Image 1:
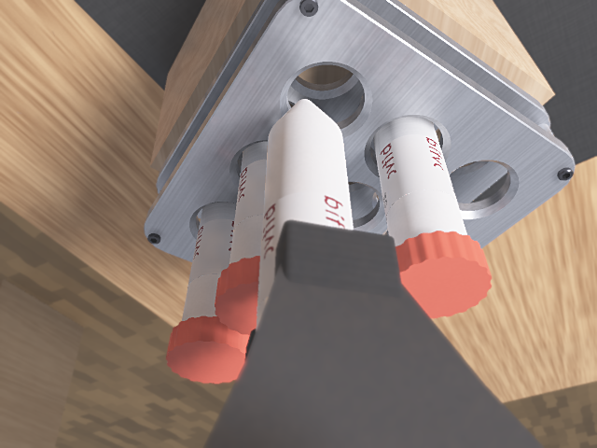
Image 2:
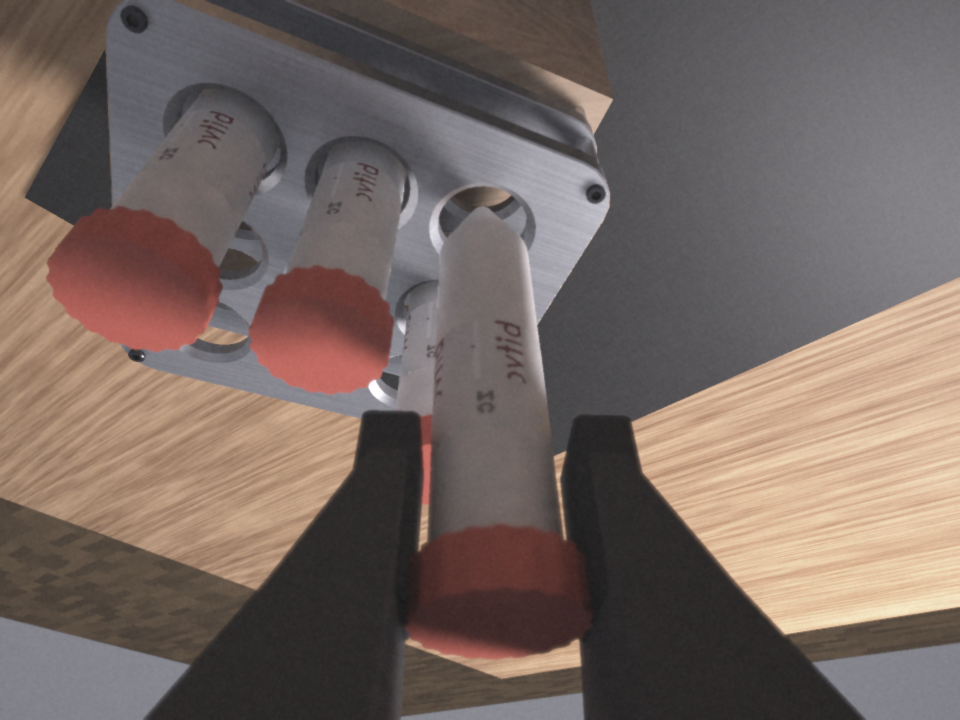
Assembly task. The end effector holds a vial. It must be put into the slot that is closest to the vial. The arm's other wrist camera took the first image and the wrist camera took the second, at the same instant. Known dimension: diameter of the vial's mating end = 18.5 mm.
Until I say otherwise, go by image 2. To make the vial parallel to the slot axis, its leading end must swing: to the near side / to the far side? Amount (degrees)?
0°
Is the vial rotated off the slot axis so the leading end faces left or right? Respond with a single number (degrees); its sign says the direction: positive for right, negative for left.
-1
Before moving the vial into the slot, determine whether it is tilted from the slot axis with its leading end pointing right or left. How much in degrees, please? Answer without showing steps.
Left, 1°
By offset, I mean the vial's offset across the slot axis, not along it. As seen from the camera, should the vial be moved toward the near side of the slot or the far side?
far
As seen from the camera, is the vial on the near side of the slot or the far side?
near
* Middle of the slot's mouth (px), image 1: (326, 104)
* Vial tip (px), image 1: (304, 106)
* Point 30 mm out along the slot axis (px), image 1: (330, 176)
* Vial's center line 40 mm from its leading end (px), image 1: (307, 208)
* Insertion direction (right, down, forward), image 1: [0.00, -0.72, 0.70]
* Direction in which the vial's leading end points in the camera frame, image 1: [-0.01, -0.70, 0.71]
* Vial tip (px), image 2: (482, 215)
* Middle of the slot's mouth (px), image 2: (482, 231)
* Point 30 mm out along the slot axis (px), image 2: (482, 315)
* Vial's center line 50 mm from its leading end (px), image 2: (488, 377)
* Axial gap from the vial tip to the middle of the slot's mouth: 2.7 mm
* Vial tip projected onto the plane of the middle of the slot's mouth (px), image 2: (481, 209)
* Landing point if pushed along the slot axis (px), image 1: (304, 101)
